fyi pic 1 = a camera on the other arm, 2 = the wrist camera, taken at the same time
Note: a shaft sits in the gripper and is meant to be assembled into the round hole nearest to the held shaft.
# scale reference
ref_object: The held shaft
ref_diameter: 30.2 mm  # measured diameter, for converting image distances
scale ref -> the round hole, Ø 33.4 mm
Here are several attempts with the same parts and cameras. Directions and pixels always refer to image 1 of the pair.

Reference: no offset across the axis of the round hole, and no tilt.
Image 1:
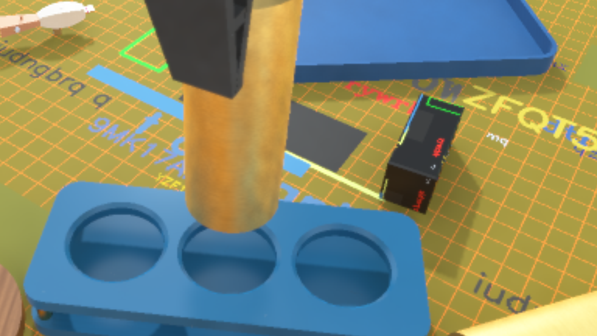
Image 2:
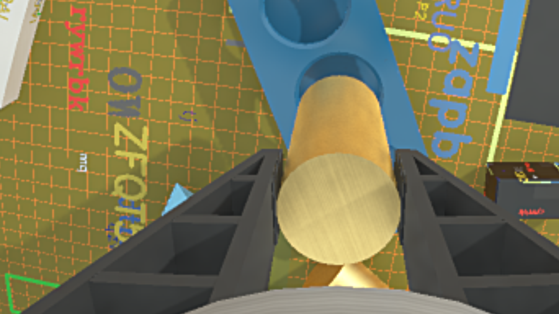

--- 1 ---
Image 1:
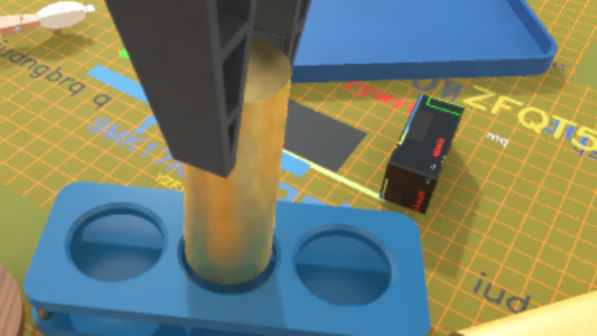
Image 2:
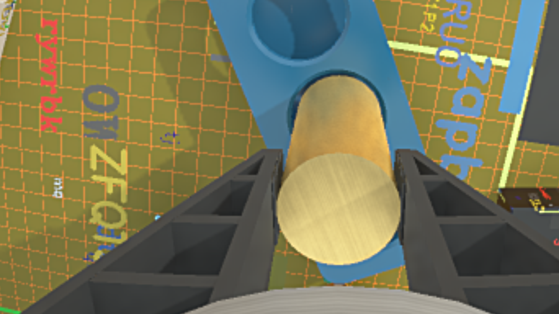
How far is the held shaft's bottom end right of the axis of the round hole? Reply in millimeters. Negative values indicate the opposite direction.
-1

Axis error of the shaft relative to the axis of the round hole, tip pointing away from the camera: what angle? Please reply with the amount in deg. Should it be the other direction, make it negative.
0.4
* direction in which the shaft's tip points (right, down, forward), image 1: [-0.03, 0.72, 0.70]

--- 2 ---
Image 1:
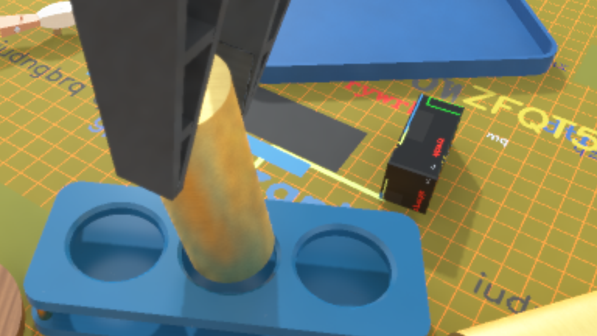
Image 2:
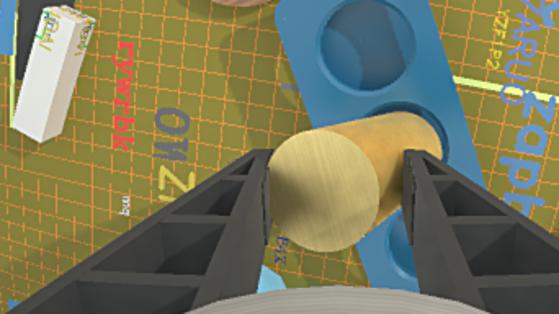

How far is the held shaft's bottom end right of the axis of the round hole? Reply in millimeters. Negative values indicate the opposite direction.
0

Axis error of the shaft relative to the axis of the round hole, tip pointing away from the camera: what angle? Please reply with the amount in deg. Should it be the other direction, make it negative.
8.7
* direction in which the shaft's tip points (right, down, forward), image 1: [0.19, 0.61, 0.77]

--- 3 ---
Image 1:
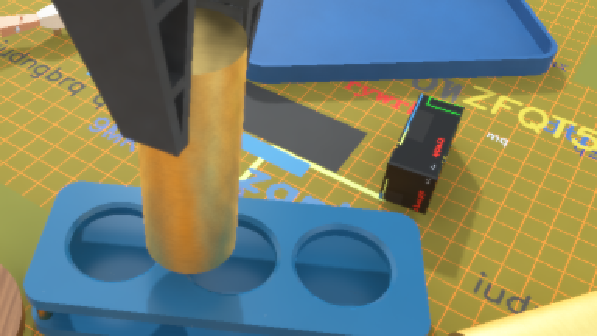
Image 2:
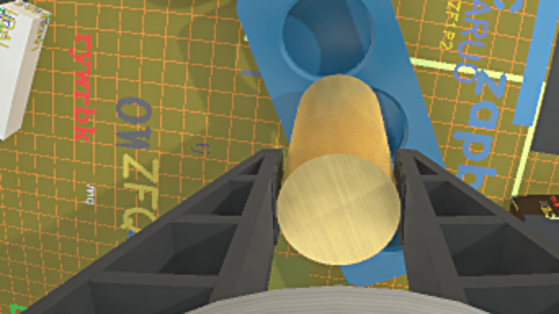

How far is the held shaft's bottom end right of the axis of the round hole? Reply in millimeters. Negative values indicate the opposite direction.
-13

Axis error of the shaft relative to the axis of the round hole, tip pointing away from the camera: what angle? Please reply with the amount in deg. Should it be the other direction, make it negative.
0.0
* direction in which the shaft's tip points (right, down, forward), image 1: [-0.03, 0.72, 0.69]

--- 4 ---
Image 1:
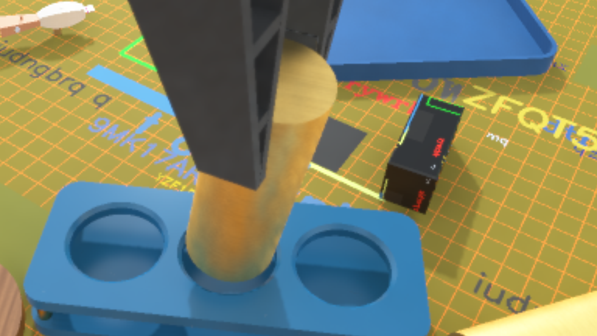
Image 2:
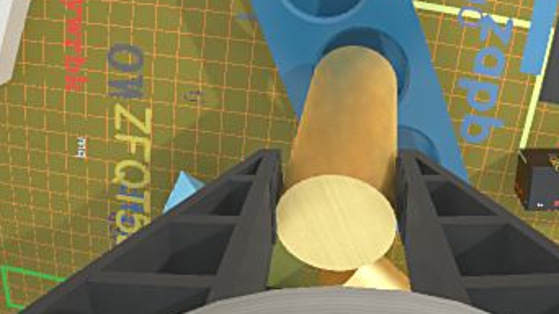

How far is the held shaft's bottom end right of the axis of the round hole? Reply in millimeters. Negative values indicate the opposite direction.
0

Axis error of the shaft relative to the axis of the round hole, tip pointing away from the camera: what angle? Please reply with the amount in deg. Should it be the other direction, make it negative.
7.3
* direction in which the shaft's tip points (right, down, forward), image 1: [-0.15, 0.62, 0.77]
